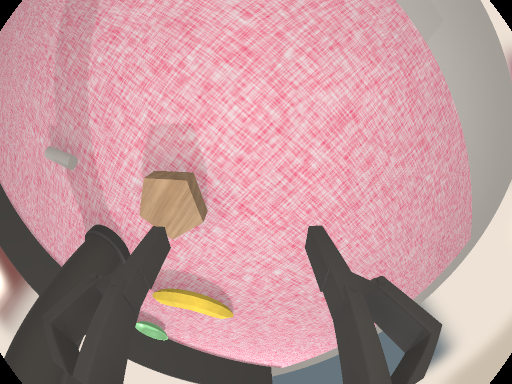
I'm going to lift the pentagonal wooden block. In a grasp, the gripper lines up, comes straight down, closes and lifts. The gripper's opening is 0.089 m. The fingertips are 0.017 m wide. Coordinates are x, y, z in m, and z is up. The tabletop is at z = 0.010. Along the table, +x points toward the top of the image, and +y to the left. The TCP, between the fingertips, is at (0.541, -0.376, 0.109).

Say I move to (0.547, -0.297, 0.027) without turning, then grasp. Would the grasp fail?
No

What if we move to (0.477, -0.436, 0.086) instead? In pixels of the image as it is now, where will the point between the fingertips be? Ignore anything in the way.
(305, 275)

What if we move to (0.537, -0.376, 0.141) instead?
(230, 284)
